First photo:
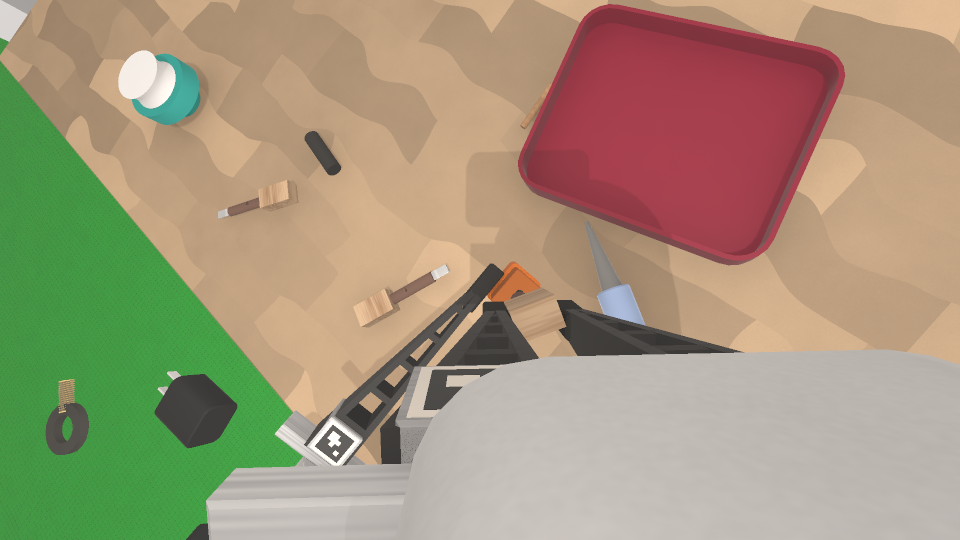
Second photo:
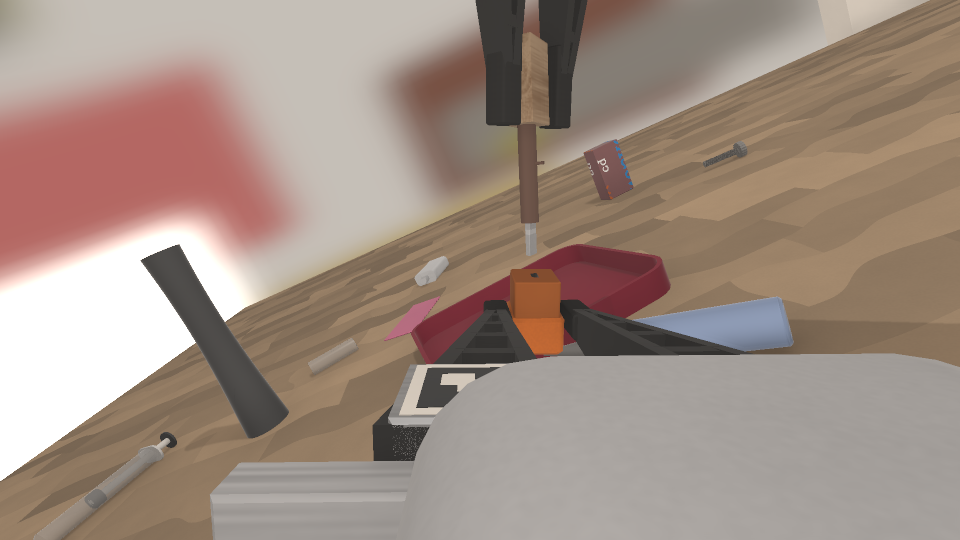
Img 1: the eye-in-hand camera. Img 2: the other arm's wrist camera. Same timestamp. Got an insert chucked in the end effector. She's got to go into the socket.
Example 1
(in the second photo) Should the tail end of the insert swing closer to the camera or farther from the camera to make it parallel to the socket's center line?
closer
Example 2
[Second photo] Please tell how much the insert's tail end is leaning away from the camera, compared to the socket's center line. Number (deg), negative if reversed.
2.4
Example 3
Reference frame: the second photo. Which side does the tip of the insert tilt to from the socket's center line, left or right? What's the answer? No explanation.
right
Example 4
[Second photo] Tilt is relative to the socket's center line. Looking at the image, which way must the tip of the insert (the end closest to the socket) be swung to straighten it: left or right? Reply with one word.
left
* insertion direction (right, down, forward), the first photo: [-0.03, -0.11, 0.99]
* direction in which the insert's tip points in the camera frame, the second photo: [0.06, 0.98, 0.18]
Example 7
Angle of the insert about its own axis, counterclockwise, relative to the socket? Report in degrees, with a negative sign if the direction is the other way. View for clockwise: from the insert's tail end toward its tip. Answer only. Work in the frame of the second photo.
-29.2
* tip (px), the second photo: (531, 254)
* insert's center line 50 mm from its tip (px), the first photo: (530, 311)
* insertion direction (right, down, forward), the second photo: [0.00, 0.97, 0.23]
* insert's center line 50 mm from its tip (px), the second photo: (525, 94)
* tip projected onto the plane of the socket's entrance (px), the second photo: (530, 275)
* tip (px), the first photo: (516, 296)
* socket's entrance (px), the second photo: (534, 275)
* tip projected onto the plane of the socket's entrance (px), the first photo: (514, 293)
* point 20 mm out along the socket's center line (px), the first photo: (521, 303)
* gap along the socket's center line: 7 mm
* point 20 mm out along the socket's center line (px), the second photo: (535, 215)
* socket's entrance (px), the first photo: (516, 294)
